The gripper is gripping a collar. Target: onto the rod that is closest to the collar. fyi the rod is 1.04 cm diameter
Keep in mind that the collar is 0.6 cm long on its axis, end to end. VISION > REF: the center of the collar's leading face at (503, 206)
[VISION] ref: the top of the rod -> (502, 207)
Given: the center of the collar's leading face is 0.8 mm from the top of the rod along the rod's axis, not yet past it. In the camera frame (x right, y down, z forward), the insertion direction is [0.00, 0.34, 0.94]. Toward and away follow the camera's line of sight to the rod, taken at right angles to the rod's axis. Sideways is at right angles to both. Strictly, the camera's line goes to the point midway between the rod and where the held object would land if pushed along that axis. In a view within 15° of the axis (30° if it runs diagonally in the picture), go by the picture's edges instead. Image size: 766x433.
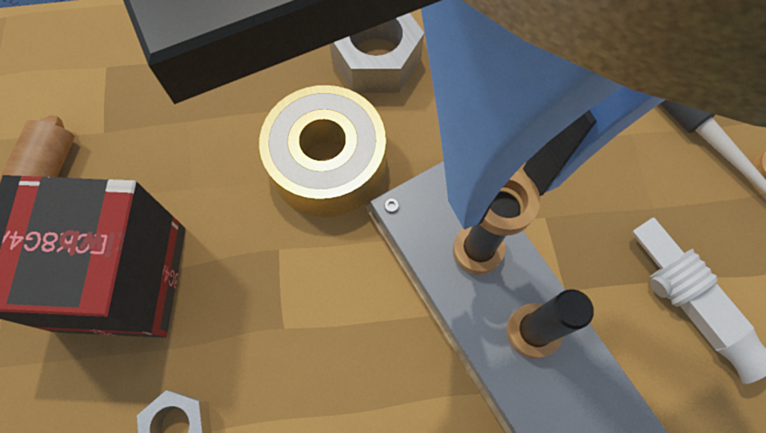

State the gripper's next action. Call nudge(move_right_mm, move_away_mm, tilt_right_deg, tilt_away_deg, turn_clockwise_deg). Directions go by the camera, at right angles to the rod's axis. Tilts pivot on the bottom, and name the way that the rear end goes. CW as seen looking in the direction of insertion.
nudge(0.0, 0.0, 0, 0, 0)

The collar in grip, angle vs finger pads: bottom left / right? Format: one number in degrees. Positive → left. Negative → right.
0
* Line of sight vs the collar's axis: 24°
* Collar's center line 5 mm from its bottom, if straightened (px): (506, 199)
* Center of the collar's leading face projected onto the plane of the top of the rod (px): (502, 207)
